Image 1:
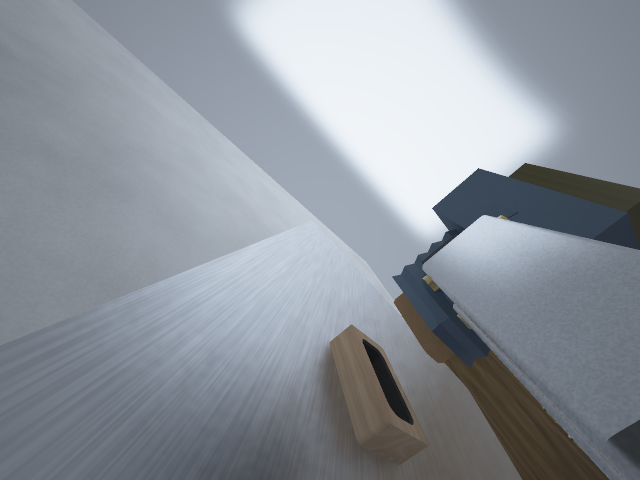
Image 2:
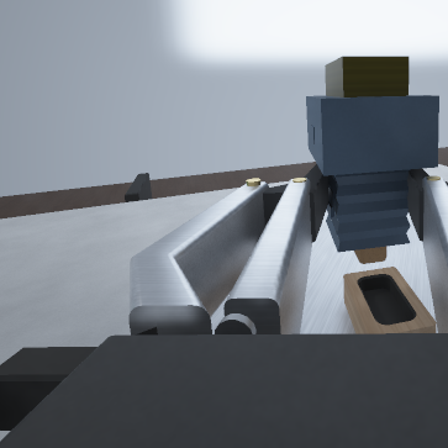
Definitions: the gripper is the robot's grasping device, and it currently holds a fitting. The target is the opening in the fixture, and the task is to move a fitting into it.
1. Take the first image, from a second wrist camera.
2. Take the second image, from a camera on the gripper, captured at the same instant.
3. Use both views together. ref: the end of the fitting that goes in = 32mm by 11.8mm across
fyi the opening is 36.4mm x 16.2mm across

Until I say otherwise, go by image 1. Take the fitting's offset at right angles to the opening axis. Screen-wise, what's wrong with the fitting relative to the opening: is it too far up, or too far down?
It's too far up on the screen.

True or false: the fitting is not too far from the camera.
True
